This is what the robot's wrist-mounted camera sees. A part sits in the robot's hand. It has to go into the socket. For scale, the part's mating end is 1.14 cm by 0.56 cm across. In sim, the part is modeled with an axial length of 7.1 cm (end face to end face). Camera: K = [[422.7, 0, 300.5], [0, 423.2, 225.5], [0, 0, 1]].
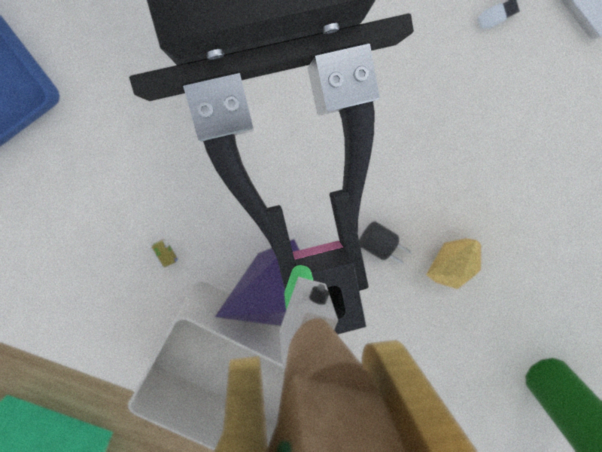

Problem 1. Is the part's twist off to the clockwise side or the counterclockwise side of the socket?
clockwise

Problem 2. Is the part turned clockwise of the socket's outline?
Yes.

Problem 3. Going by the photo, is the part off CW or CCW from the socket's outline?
It's off 31° CW.

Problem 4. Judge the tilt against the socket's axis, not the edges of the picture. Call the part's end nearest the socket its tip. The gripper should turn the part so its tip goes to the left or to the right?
So the tip goes to the left.

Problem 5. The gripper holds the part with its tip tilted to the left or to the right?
The tip is tilted to the right.

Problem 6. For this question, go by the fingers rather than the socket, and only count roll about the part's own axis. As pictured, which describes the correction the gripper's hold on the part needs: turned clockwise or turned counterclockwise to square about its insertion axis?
It needs to be turned counterclockwise.

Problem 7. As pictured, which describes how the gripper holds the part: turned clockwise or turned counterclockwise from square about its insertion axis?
It's held turned clockwise from square.

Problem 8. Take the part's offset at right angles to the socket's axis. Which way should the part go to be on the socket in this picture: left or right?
right

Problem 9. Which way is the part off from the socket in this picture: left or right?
left

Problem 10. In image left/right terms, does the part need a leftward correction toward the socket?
No

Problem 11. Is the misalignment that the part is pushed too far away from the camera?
No

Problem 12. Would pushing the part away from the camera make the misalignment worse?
No
